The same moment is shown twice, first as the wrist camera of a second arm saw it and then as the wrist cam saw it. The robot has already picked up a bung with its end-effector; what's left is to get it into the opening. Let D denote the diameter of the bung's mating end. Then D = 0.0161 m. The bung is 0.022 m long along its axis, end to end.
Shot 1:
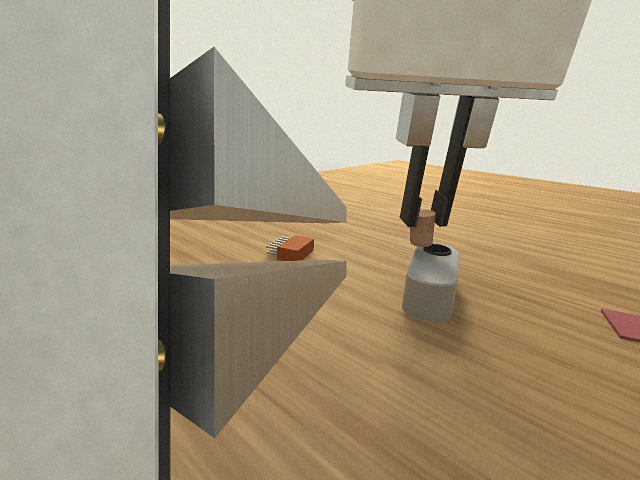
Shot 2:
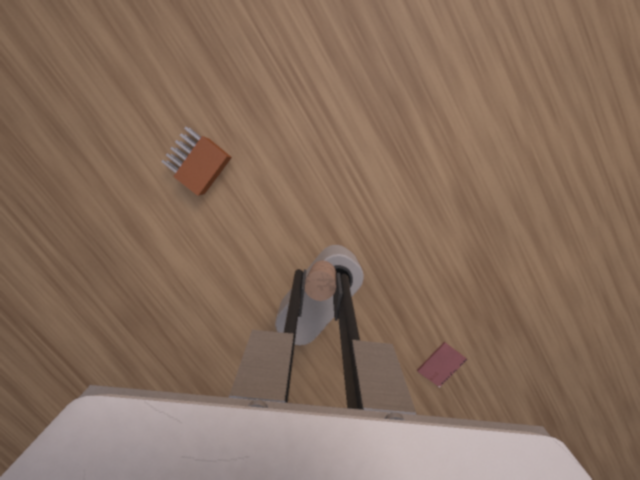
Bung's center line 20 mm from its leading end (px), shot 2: (320, 284)
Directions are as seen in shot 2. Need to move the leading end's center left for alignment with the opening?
No
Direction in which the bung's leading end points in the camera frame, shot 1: [0.06, 0.93, 0.37]
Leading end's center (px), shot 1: (421, 242)
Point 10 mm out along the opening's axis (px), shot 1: (439, 235)
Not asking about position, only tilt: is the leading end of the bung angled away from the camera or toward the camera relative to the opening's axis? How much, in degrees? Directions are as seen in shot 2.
Away, 1°
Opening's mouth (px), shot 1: (437, 248)
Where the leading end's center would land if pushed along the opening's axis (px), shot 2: (322, 270)
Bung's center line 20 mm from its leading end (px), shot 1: (422, 215)
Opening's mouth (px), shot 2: (338, 280)
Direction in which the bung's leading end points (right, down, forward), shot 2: [0.08, -0.22, 0.97]
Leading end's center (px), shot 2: (322, 272)
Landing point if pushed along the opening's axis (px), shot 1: (420, 246)
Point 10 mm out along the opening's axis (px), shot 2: (339, 286)
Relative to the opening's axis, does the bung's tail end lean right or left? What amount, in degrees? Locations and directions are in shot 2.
Left, 6°
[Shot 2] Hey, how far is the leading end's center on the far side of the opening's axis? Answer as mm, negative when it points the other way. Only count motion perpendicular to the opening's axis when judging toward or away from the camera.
-8
